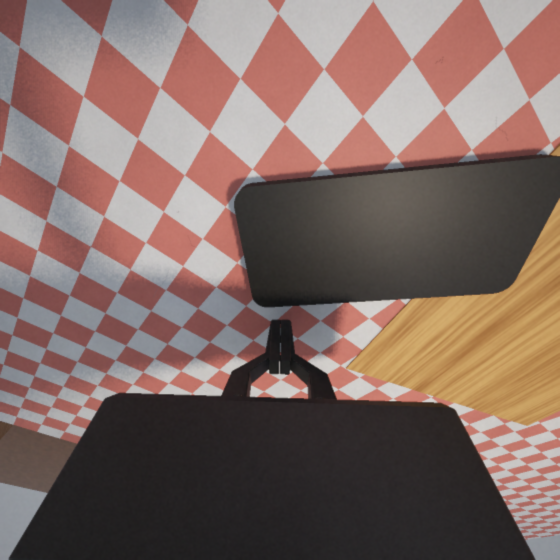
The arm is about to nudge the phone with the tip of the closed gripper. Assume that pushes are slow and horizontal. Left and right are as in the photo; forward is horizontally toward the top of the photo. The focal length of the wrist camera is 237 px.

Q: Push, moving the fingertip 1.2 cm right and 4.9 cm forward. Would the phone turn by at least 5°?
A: Yes
